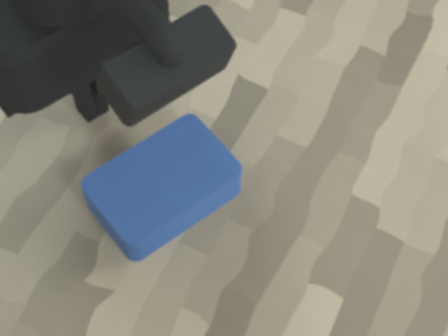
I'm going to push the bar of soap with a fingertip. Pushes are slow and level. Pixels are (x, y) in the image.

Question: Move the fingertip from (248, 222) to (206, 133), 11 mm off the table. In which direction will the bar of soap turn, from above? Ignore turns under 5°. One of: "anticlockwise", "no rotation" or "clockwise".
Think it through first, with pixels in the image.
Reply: In the image, it goes mostly up.
The center of mass is at (163, 186).
The push's line passes right of the center of mass.
Pushing up, right of the center of mass, turns it counterclockwise.
Answer: anticlockwise
